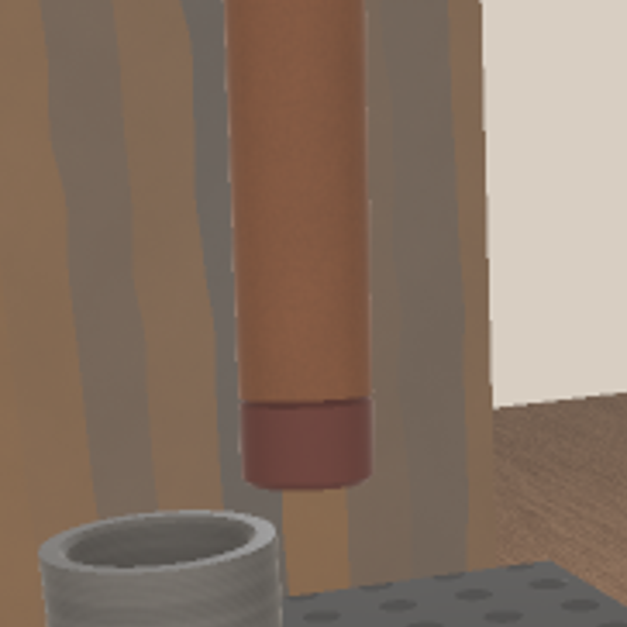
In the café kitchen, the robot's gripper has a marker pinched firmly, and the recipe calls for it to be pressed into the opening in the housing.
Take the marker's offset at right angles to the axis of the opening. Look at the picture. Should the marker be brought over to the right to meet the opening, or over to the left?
left

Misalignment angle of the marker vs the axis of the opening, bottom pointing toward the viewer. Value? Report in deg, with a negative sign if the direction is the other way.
4

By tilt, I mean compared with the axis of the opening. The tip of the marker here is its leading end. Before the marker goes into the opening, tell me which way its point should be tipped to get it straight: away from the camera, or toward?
Away

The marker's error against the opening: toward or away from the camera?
Toward

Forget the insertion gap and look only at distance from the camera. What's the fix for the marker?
Move it away from the camera.

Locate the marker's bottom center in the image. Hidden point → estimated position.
[308, 482]

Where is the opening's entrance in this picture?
[157, 539]

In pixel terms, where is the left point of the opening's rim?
[64, 547]

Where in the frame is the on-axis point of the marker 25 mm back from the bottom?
[302, 300]

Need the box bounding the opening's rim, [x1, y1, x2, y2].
[64, 516, 249, 565]

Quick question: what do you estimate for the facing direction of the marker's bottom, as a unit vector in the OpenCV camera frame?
[0.04, 0.97, 0.23]

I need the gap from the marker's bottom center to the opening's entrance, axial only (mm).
7.3

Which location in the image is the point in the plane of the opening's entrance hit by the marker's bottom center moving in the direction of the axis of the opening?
[311, 532]
